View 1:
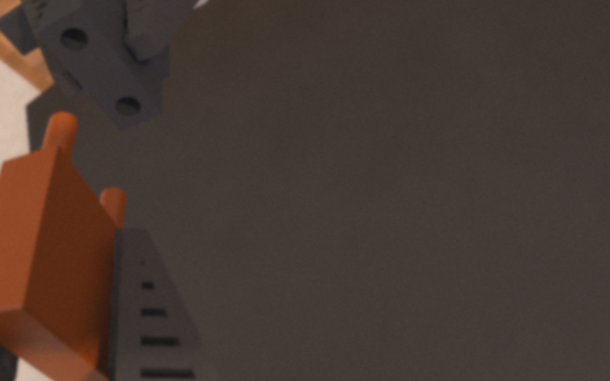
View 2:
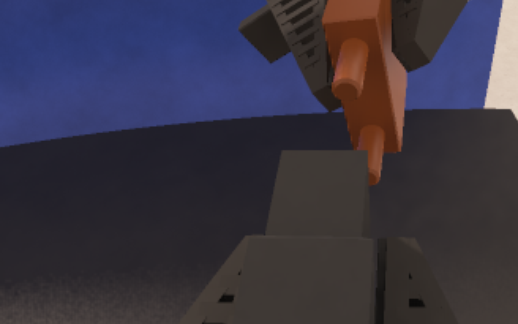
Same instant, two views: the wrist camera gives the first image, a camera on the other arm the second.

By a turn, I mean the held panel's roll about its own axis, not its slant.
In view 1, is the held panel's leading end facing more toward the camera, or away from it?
Away
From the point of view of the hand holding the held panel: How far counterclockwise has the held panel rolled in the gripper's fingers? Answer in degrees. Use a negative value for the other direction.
+25
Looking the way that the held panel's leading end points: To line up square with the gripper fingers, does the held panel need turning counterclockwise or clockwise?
Clockwise
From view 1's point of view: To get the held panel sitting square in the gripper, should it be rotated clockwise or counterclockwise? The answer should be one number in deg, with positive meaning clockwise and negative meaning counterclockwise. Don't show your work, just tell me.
+25
